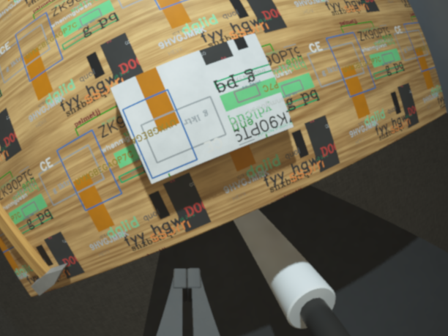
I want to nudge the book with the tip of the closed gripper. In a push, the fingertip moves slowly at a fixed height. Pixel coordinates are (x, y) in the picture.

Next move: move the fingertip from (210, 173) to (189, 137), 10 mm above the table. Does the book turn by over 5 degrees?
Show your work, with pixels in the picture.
In the picture, it goes mostly up.
The center of mass is at (203, 104).
The push's line passes left of the center of mass.
Pushing up, left of the center of mass, turns it clockwise.
Answer: Yes
